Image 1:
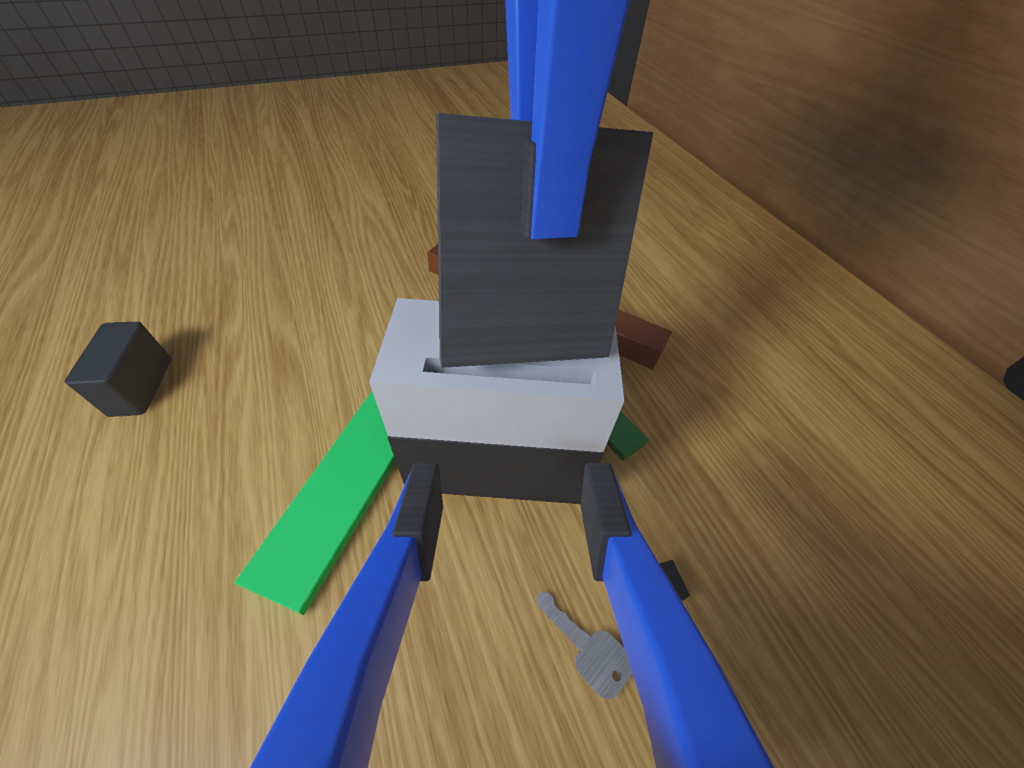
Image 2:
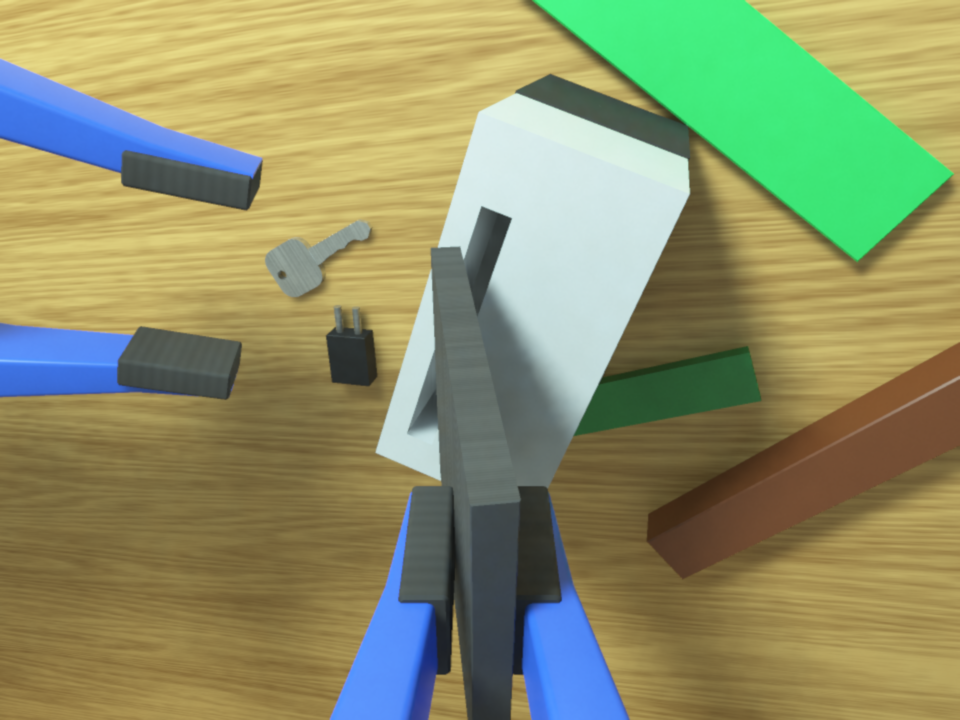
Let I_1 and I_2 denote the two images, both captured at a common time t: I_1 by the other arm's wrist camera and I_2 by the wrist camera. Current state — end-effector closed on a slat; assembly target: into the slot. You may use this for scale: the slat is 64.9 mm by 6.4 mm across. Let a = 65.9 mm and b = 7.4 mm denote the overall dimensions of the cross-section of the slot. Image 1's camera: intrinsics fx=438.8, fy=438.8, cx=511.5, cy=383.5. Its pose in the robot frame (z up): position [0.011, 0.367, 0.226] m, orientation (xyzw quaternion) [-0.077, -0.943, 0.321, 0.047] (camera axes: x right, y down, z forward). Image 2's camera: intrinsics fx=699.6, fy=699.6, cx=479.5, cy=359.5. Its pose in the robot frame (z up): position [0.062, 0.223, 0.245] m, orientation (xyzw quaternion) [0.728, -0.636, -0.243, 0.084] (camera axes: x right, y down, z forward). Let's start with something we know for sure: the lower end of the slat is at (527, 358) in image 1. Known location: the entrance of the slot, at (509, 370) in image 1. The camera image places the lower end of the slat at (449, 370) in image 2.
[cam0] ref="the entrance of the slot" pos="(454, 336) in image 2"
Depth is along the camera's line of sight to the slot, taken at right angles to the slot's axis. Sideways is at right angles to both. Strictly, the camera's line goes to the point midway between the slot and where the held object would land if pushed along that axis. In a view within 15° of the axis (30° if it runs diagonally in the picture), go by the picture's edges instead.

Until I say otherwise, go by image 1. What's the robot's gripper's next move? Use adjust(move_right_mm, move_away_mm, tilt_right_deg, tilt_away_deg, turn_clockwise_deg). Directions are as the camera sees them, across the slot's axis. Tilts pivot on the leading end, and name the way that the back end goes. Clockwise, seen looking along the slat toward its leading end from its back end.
adjust(-6.3, -2.2, 0, -23, 18)
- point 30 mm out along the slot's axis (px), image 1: (512, 312)
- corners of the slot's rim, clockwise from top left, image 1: (425, 357), (594, 369), (596, 384), (422, 371)
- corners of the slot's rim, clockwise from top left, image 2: (481, 205), (512, 218), (432, 444), (406, 434)
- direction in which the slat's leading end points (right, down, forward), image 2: [-0.12, -0.55, 0.82]
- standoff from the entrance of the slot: 5.3 mm
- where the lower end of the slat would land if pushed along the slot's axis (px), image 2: (455, 361)
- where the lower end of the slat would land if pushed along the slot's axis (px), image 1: (526, 367)
